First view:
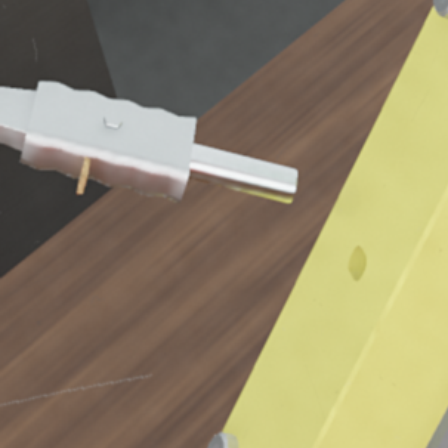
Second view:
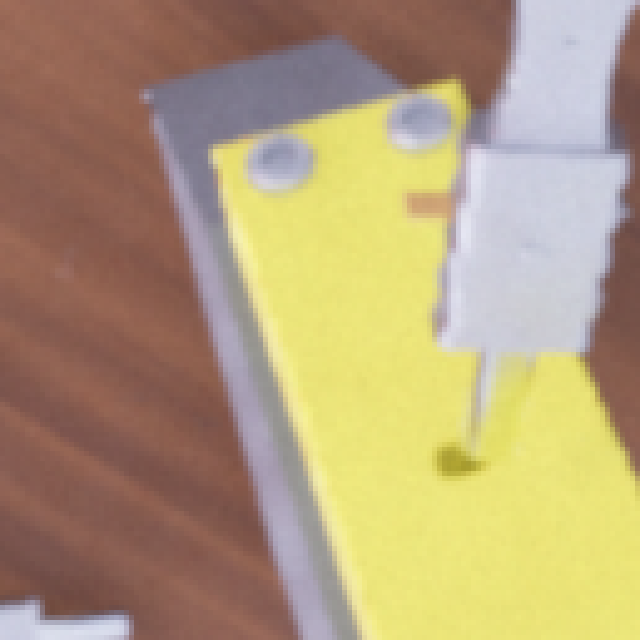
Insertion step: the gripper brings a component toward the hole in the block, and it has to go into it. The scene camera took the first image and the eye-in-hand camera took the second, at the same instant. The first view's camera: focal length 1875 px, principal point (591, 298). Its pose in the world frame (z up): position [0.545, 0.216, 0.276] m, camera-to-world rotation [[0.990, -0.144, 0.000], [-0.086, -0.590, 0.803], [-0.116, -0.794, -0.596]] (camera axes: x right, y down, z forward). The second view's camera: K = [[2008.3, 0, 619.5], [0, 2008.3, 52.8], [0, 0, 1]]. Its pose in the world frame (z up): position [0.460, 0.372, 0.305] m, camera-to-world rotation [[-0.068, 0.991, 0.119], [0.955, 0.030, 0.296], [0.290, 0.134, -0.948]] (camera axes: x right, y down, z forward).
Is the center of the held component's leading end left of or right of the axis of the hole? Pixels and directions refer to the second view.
right
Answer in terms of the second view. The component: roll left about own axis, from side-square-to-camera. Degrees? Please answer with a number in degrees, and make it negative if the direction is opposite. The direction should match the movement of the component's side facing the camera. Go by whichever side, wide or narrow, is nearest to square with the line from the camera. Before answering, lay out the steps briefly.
Across its leading end, its midline runs from (461, 447) to (517, 447)
Square to the camera, that would run from (461, 442) to (517, 452)
So it's rolled about 13° right
Answer: -13
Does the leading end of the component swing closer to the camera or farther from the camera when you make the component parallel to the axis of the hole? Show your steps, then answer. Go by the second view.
Leading end at (489, 447)
30 mm back along its center line: (544, 151)
If it were straight, that would be at (468, 213)
The difference has a component of 64.1 px farther from the camera
At about 11.02 px/mm, that's 64.1 / 11.02 = 5.8 mm
Its rear end leans asin(5.8 / 30) = 11° that way, so its leading end points closer to the camera
Answer: farther
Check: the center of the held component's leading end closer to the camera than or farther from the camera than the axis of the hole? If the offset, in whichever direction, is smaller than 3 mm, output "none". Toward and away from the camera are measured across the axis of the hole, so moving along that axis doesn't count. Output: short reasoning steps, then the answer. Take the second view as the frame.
The second view: leading end at (489, 447), hole at (461, 457)
The first view: leading end at (293, 186), hole at (357, 263)
Let g be the gap along the axis, d the offset away from the second view's camera, and s the offset to the right in the second view
s ≈ 2.3 mm
In the second view it looks 0.5 mm out along the axis: 0.53 g + 0.85 d - 0.01 s = 0.5
In the first view it looks 10.0 mm out along the axis: 0.9 g + 0.27 d + 0.35 s = 10.0
Solving: g = 12.3 mm, d = -7.1 mm
Answer: closer
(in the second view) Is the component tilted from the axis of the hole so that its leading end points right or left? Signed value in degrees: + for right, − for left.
-11
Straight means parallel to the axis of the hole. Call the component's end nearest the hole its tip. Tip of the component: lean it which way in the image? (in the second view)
Right
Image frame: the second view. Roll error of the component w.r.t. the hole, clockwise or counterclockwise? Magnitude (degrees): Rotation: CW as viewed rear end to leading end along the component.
clockwise, 14°
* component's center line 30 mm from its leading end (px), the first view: (44, 124)
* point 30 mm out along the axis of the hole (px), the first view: (135, 202)
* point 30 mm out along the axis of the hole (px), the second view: (439, 245)
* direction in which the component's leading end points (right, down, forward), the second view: [-0.17, 0.81, 0.56]
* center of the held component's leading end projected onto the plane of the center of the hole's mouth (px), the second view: (496, 526)
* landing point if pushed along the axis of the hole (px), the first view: (380, 212)
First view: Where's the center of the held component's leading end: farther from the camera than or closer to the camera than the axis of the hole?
closer
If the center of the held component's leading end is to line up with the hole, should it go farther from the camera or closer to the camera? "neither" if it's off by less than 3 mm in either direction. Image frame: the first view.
neither
